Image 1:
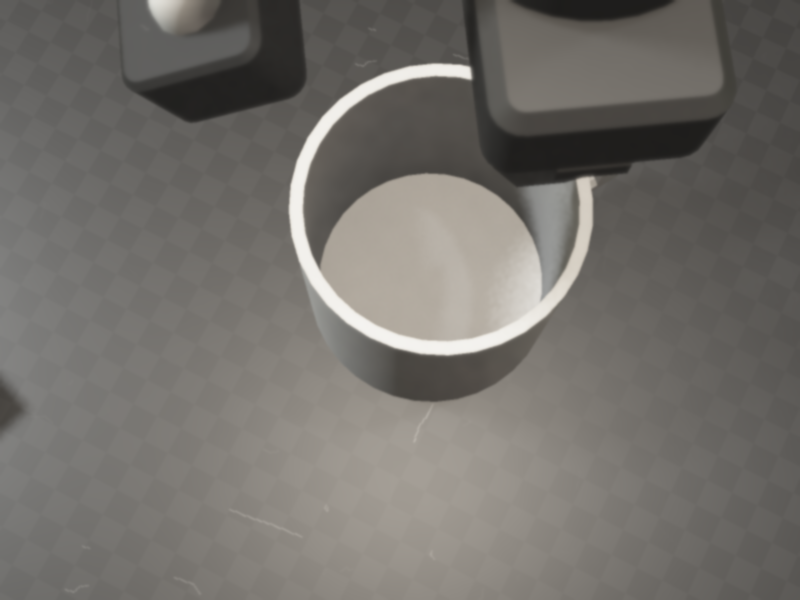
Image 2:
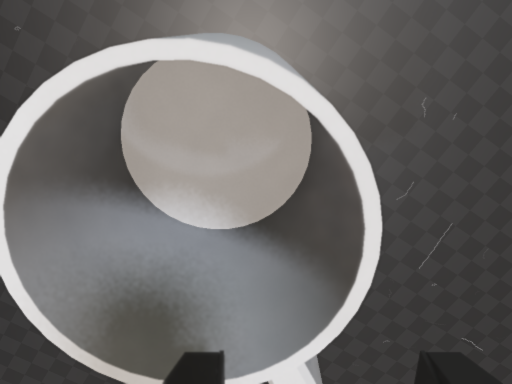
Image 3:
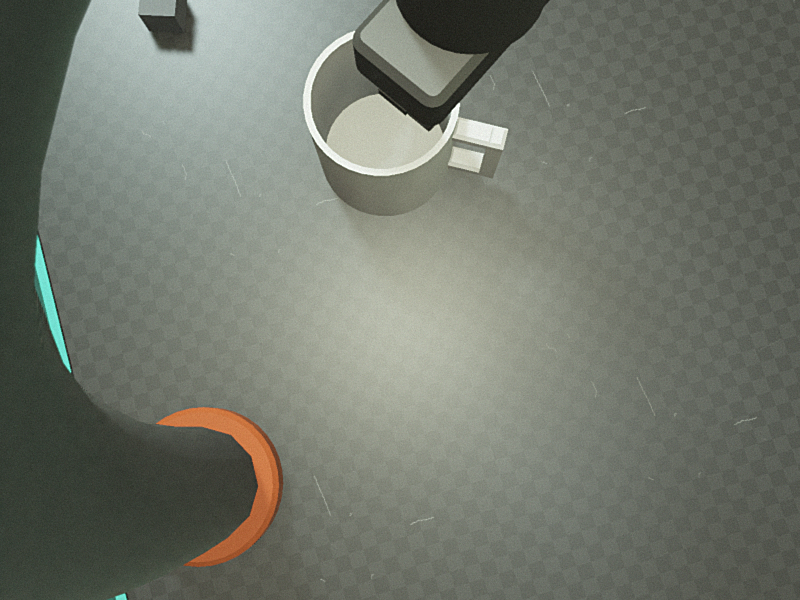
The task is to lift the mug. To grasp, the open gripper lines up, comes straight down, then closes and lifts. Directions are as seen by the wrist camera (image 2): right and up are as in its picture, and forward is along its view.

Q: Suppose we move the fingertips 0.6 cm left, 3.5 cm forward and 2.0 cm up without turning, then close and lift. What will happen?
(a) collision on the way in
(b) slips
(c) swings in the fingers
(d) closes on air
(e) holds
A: e

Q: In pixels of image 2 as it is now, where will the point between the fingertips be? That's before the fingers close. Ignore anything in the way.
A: [281, 253]

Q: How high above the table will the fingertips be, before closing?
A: 5.6 cm

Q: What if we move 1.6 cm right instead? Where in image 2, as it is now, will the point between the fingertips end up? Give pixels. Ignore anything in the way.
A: [395, 372]

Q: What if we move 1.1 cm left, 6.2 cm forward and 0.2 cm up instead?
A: [263, 292]
